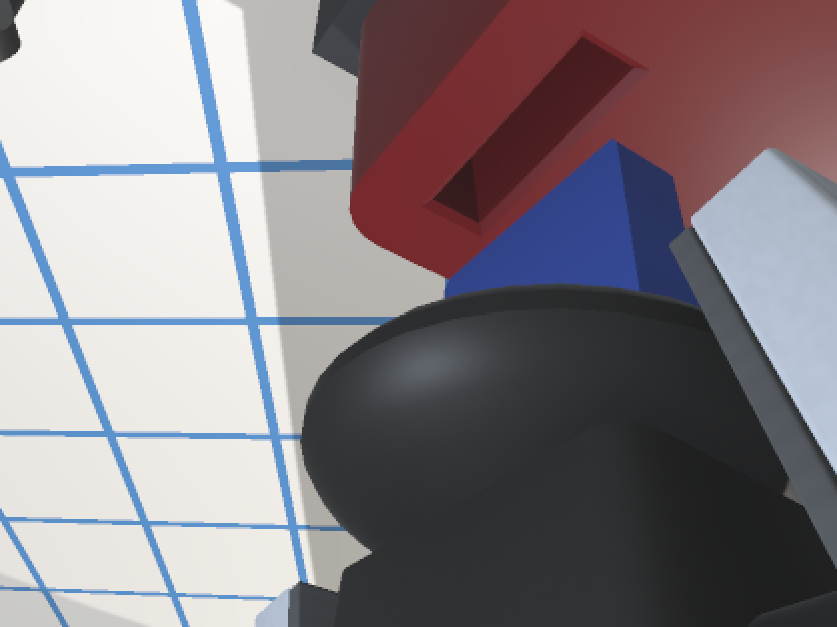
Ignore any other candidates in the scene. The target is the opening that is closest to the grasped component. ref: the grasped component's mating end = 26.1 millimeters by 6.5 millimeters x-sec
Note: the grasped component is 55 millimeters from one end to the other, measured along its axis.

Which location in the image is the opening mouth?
(527, 143)
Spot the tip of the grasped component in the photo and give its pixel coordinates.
(547, 229)
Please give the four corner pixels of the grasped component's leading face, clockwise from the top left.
(449, 278), (611, 138), (664, 170), (495, 303)
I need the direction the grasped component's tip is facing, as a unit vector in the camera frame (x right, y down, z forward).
[0.18, -0.63, 0.75]
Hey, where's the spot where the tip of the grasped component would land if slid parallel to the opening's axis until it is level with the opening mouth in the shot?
(531, 153)
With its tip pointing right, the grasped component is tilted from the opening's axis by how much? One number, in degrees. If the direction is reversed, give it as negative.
6.3
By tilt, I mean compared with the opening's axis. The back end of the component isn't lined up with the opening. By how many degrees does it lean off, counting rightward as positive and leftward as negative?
-6.3°
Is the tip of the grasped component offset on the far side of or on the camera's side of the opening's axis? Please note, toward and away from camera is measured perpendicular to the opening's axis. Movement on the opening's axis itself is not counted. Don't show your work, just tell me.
Far side
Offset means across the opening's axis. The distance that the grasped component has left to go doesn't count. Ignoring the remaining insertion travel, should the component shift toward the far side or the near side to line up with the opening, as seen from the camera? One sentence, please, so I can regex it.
It should shift toward the near side.
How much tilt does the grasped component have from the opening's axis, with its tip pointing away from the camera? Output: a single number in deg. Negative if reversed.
-0.9
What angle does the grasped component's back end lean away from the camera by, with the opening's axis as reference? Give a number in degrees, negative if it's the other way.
0.9
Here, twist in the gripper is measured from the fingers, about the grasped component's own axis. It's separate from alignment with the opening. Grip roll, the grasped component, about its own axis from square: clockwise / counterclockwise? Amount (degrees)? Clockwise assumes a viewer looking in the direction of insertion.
Clockwise, 0.5°
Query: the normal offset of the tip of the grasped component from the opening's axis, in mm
1.5 mm
